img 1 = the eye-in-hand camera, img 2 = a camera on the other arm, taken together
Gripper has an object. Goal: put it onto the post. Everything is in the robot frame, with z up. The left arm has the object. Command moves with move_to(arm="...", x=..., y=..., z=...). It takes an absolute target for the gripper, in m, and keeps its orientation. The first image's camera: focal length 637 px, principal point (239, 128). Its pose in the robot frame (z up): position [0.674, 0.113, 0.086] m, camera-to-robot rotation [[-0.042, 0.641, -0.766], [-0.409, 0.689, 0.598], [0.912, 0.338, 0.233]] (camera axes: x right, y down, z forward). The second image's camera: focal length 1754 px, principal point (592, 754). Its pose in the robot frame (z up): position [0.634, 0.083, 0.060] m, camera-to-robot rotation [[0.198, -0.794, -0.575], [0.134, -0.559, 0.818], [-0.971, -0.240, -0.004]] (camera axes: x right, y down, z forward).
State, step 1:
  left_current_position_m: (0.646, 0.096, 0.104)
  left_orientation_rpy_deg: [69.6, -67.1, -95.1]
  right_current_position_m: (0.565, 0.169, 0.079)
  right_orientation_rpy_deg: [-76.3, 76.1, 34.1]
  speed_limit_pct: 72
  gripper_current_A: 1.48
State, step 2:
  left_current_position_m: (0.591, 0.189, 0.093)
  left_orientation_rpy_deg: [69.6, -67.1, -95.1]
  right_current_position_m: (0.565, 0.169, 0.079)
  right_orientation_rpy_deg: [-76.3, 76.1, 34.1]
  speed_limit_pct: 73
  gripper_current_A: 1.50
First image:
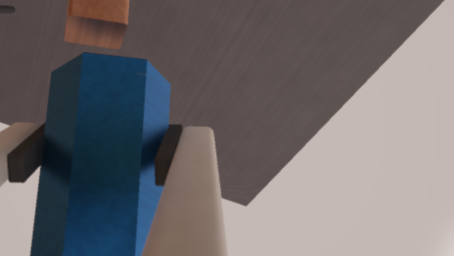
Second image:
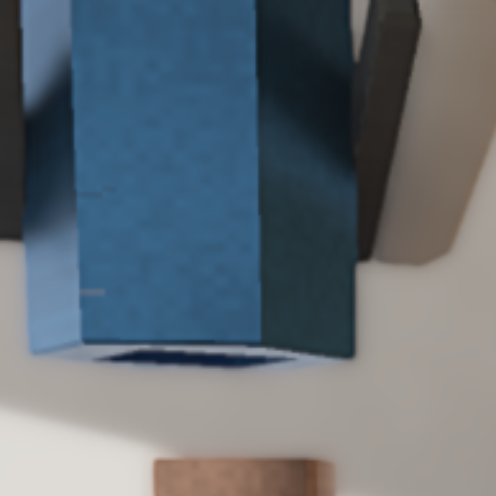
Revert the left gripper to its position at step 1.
move_to(arm="left", x=0.646, y=0.096, z=0.104)

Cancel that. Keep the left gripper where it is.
move_to(arm="left", x=0.591, y=0.189, z=0.093)
